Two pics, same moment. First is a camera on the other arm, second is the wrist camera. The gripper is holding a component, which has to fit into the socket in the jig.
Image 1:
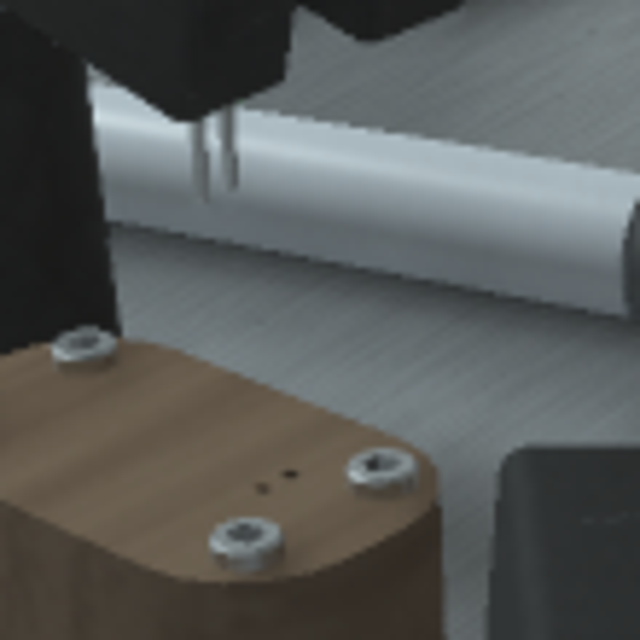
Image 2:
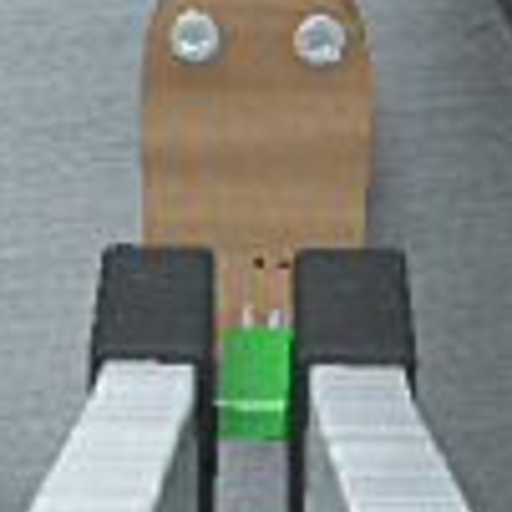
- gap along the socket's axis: 21 mm
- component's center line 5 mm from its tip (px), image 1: (212, 125)
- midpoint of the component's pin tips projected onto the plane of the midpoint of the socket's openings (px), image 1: (238, 474)
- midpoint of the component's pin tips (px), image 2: (261, 311)
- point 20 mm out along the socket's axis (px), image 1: (258, 207)
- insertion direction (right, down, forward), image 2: [-0.02, -0.38, 0.92]
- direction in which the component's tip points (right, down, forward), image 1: [0.05, 0.82, 0.57]
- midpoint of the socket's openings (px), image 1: (277, 480)
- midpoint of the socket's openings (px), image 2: (271, 265)

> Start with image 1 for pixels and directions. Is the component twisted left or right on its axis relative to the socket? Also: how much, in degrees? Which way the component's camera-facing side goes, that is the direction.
Unclear from this view: somewhere between 28.0 degrees left and 11.0 degrees right. A closer look or another angle would help.
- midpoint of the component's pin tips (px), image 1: (216, 194)
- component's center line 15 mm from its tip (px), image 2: (254, 384)

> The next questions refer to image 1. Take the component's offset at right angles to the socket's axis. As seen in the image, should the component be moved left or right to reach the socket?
Right
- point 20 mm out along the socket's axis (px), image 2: (272, 336)
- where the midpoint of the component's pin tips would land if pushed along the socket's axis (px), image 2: (261, 241)

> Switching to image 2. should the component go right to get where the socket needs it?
yes

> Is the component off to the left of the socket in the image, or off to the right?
It's off to the left.
